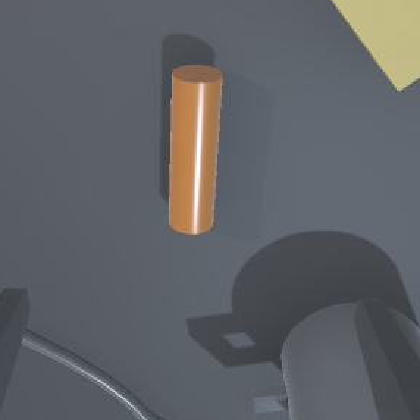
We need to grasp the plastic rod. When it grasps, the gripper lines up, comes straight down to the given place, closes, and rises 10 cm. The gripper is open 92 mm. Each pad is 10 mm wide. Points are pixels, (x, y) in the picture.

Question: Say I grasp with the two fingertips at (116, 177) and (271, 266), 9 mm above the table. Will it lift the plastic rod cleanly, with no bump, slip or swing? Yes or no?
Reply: No
